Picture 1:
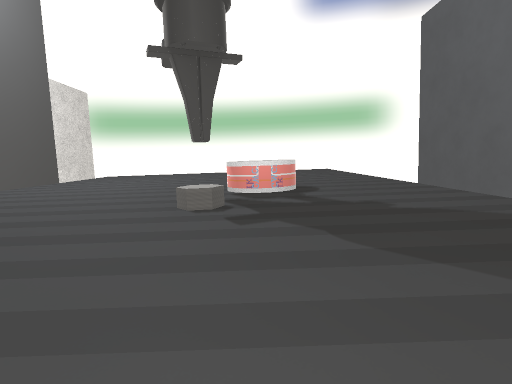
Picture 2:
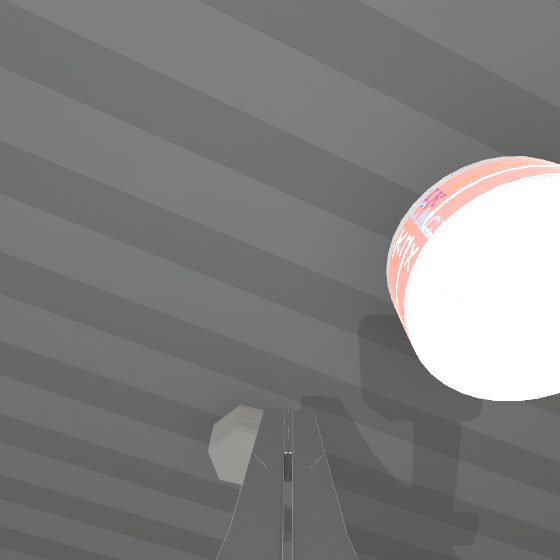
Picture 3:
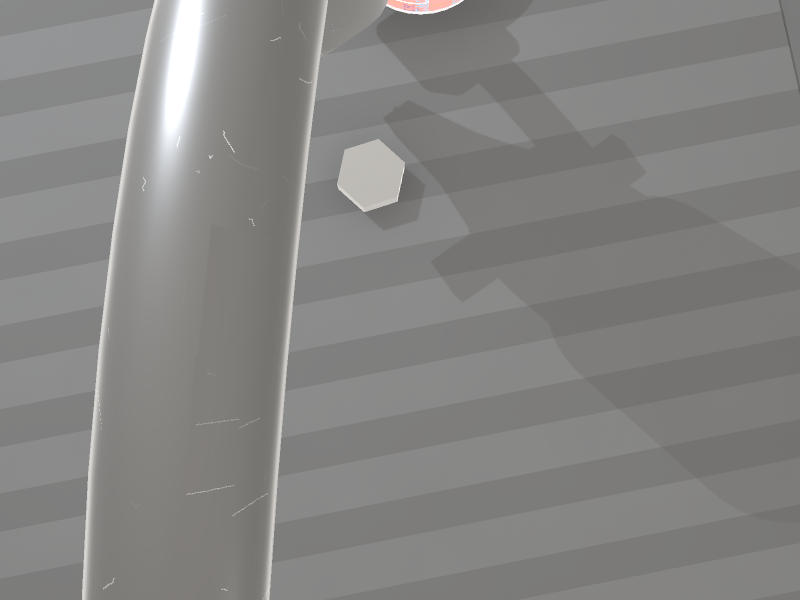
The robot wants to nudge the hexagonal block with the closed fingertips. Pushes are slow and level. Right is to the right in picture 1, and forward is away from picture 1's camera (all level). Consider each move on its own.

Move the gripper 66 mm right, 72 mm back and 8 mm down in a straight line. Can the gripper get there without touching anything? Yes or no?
Yes

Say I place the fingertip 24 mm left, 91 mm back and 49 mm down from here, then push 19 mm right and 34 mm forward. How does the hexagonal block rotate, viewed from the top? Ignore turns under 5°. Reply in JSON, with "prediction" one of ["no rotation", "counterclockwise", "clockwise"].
{"prediction": "clockwise"}

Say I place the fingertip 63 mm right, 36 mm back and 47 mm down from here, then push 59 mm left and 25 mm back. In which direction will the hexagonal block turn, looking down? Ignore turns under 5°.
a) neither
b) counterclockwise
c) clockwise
b

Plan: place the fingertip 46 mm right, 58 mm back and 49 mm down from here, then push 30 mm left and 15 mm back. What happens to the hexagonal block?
It slides, and turns clockwise by about 30° (seen from above).

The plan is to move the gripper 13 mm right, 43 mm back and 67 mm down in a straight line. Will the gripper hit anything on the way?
Yes

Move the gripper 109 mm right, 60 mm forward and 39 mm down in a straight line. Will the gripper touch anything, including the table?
Yes.

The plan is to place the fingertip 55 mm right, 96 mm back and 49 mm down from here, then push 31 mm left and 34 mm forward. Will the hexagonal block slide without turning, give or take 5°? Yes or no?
No

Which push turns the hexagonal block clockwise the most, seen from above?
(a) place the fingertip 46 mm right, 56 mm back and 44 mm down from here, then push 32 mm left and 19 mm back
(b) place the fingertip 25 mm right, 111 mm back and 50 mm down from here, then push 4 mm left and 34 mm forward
(a)

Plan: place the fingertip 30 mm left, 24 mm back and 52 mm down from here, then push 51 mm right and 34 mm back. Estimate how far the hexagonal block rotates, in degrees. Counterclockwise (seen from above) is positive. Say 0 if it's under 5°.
-35
